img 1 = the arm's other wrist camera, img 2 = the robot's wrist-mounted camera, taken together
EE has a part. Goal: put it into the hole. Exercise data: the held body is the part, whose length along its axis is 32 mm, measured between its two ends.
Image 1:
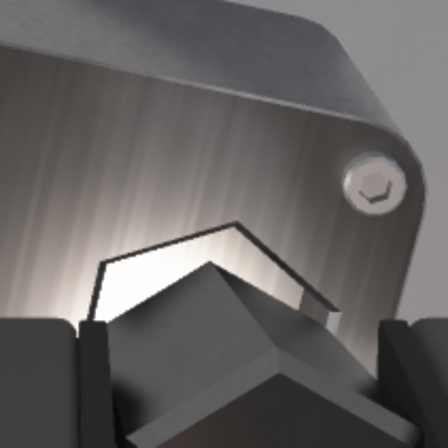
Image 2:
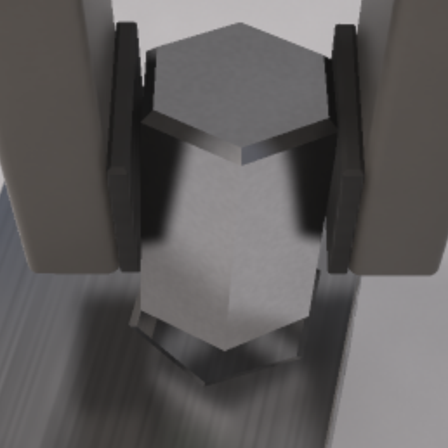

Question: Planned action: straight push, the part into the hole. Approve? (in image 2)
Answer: Not yet. Swing the part's back end 4° left and 11° to the near side, pivoting on its leading end. Turn it 12° clockwise, as seen from its back end. Shift the part 1.0 mm to the far side. Then guide it straight in.
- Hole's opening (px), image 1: (204, 352)
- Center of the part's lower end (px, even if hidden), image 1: (208, 391)
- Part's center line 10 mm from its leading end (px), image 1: (226, 426)
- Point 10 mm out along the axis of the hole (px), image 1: (213, 405)
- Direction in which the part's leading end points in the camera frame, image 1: [-0.05, 0.02, 1.00]
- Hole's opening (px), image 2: (226, 297)
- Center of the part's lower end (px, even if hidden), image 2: (224, 283)
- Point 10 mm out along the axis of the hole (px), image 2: (224, 257)
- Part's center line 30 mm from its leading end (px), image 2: (239, 96)
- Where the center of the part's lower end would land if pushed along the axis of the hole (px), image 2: (225, 304)
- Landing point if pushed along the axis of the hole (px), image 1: (203, 362)
